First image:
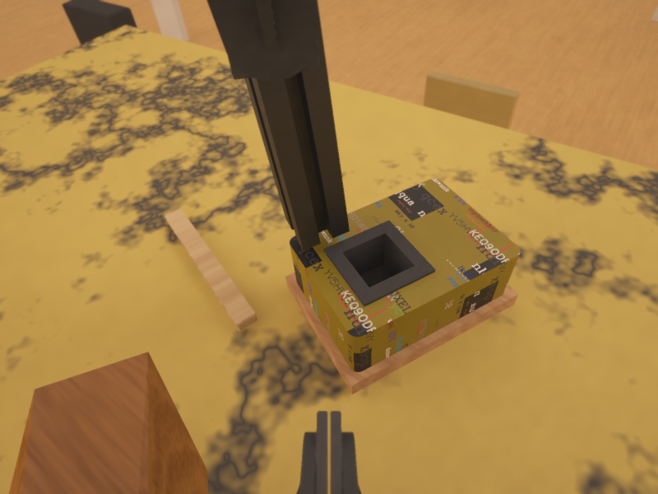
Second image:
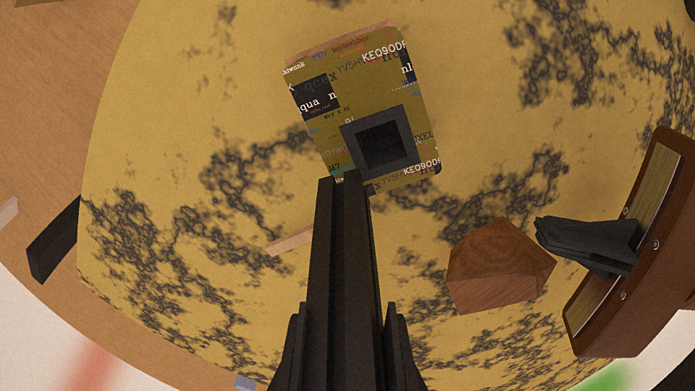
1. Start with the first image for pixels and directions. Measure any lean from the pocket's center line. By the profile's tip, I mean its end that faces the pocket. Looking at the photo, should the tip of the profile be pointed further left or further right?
It should be pointed further left.

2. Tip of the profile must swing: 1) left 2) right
1

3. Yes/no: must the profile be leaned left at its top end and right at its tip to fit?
no

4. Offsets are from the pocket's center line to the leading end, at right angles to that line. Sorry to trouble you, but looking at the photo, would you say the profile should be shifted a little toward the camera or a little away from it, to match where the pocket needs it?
toward

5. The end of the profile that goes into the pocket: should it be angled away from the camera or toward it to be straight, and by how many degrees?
Toward the camera, 2°

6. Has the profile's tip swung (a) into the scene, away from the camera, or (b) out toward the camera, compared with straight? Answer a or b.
a

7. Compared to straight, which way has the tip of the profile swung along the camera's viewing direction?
Away from the camera

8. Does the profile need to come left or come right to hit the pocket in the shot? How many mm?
Right, 23.6 mm

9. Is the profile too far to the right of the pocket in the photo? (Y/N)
N

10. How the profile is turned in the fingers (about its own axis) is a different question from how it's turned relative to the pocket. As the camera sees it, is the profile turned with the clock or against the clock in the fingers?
against

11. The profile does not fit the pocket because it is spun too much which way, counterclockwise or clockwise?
clockwise

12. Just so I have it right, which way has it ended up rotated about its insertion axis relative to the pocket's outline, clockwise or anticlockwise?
Clockwise

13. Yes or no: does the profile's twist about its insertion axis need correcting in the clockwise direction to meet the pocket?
No
